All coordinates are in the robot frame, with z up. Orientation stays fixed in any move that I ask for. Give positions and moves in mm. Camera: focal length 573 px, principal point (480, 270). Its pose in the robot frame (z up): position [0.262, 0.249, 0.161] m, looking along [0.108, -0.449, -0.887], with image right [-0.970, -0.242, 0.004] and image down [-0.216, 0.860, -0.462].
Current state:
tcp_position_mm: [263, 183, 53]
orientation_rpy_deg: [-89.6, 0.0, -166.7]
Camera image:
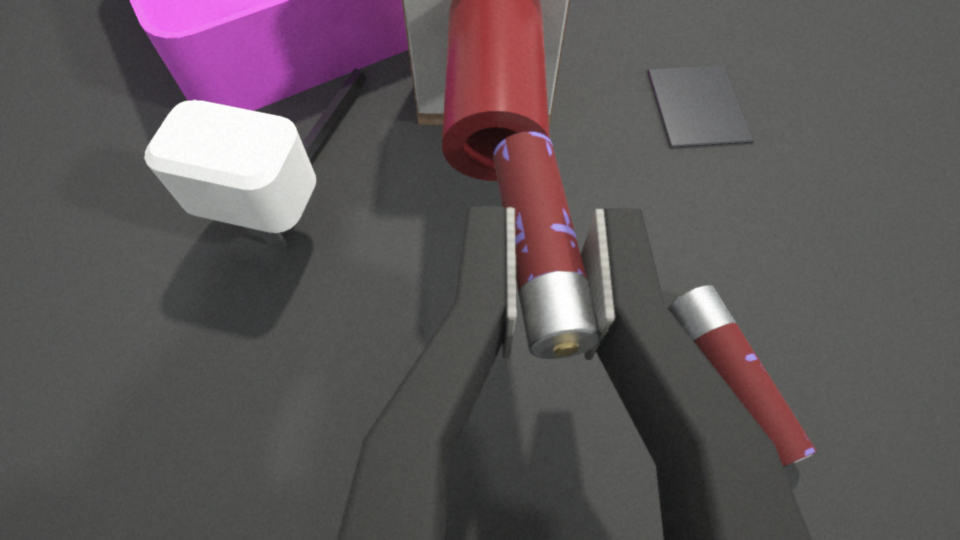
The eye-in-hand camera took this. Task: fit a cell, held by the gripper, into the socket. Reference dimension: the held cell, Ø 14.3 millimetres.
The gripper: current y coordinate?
183

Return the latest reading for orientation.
[-89.6, 0.0, -166.7]

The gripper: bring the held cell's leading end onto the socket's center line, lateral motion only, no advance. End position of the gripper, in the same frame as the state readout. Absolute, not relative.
[269, 184, 49]
